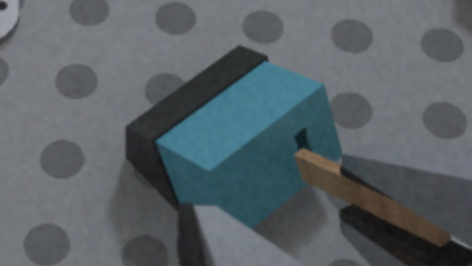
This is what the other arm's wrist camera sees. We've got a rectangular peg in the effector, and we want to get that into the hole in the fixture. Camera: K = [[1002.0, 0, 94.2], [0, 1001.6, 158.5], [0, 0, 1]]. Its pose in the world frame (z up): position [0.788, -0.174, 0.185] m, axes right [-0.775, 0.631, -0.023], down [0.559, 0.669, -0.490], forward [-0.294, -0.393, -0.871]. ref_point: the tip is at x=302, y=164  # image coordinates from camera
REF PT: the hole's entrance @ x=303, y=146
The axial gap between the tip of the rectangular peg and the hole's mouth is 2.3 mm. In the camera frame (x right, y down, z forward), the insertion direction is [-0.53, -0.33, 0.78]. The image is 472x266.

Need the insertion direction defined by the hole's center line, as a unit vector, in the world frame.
[0.00, -0.87, -0.50]
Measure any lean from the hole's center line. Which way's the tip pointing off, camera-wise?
Away from the camera.
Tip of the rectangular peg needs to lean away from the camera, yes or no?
No
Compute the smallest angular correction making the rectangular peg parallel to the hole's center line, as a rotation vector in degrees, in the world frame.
[-4, -1, 1]
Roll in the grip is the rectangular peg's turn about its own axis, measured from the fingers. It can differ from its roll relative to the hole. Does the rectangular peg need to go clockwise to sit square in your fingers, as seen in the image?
Yes
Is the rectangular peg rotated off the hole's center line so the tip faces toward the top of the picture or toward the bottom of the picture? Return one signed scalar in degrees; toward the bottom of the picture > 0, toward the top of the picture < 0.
1
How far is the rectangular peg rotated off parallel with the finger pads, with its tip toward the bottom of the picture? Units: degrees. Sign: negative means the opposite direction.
3
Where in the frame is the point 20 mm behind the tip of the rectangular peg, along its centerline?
x=357, y=189
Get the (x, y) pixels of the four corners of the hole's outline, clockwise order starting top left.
x=295, y=136, x=305, y=128, x=312, y=155, x=302, y=163
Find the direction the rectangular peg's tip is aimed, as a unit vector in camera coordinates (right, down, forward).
[-0.49, -0.30, 0.82]
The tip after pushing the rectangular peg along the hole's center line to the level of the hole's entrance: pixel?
x=296, y=161
